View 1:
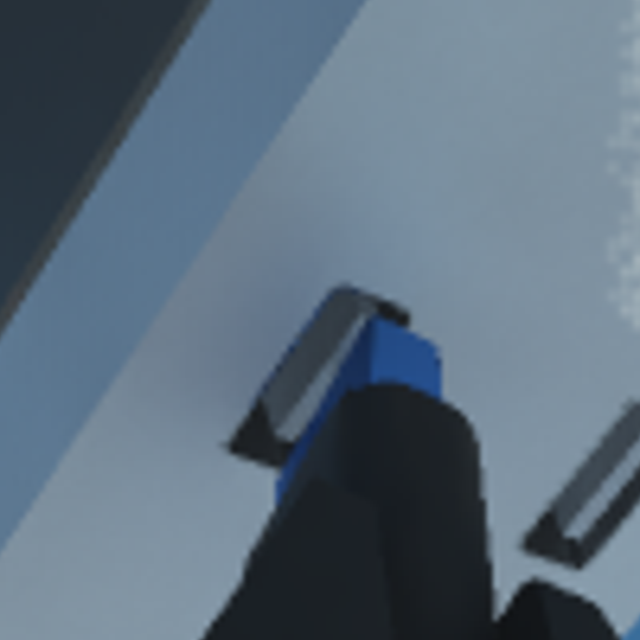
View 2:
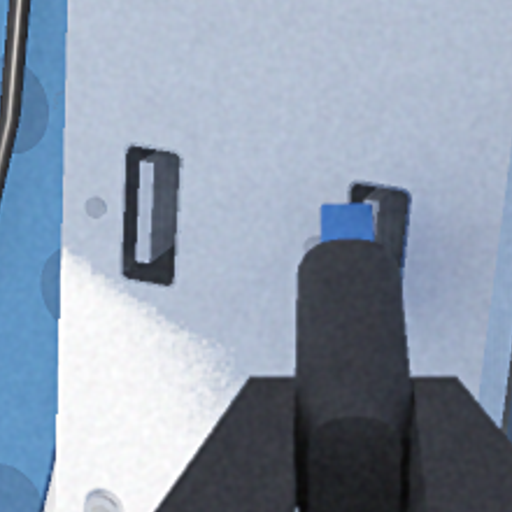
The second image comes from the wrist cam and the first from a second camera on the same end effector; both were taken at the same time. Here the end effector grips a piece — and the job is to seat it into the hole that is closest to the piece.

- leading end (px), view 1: (356, 414)
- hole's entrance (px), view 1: (317, 383)
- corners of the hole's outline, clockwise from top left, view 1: (337, 286), (414, 315), (297, 475), (222, 450)
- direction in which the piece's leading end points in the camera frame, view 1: [0.00, -0.52, 0.85]
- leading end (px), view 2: (345, 265)
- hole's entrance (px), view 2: (373, 256)
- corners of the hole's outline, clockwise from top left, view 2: (351, 182), (409, 192), (394, 328), (338, 318)
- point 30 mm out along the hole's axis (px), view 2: (264, 367)
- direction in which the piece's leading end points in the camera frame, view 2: [0.00, -0.52, 0.85]
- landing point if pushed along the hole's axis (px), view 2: (353, 257)
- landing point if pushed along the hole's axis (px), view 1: (347, 387)
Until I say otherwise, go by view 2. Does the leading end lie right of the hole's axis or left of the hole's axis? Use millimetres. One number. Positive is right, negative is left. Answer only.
-1.8
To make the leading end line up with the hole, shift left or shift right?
right
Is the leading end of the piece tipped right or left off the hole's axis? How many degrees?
17° left
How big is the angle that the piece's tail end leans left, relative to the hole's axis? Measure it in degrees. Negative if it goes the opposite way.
-17
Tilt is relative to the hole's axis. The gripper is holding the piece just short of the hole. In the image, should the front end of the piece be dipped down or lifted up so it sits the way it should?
down
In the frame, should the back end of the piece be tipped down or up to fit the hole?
up
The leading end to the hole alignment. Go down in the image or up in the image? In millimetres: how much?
0.3 mm up
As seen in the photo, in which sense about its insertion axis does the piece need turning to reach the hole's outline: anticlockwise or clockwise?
clockwise
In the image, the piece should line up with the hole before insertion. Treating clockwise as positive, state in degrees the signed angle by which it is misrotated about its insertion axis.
-4°
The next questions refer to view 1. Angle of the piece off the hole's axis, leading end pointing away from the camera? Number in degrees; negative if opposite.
+17
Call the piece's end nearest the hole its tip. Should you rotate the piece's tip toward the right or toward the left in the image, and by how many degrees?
Toward the left, 8°
